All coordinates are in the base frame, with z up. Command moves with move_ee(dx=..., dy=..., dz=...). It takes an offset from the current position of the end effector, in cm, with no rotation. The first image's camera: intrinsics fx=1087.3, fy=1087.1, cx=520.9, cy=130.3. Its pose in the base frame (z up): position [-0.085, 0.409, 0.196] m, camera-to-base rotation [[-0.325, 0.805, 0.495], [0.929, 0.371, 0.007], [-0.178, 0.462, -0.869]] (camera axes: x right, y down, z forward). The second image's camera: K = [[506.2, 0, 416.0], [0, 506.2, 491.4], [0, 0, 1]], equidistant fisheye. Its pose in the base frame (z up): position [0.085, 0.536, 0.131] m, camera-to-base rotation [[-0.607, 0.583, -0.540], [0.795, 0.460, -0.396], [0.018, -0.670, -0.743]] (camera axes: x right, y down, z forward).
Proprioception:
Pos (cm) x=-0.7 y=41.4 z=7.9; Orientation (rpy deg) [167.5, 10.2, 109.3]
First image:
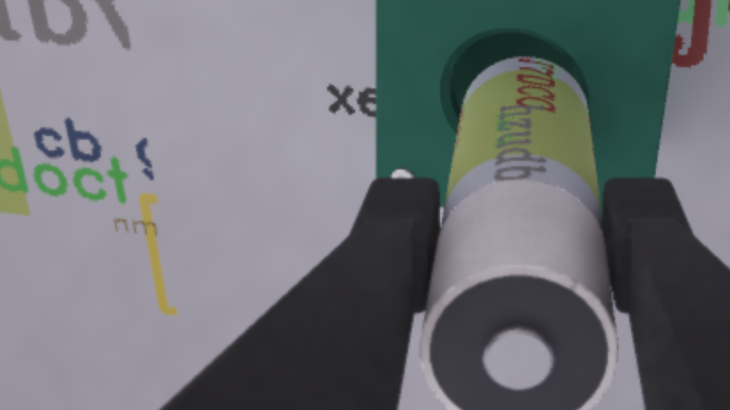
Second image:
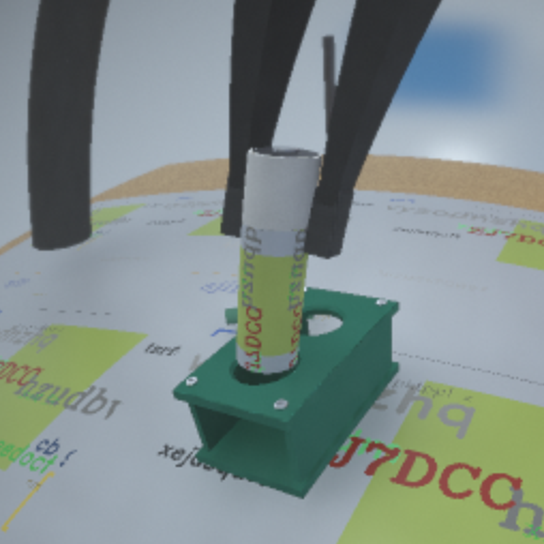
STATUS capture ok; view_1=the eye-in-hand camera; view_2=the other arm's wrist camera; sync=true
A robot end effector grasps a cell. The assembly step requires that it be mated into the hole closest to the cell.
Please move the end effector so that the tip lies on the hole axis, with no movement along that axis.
move_ee(dx=0.0, dy=-0.3, dz=0.0)

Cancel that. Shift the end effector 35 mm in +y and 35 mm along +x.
move_ee(dx=3.5, dy=3.5, dz=0.0)
